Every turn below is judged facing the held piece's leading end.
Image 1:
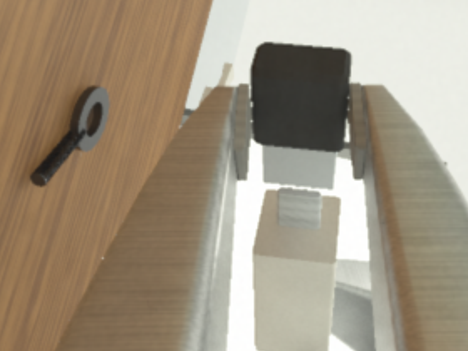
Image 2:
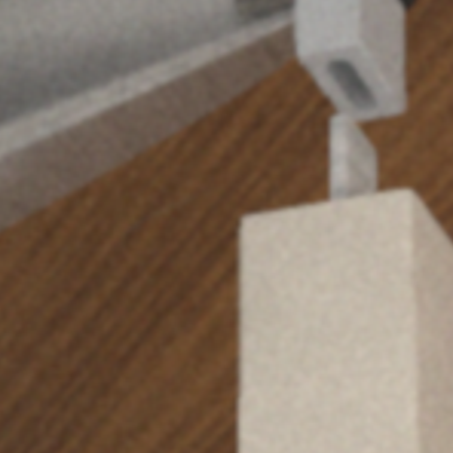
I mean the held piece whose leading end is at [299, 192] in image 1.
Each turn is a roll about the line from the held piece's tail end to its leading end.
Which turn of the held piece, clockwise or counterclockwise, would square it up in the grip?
counterclockwise
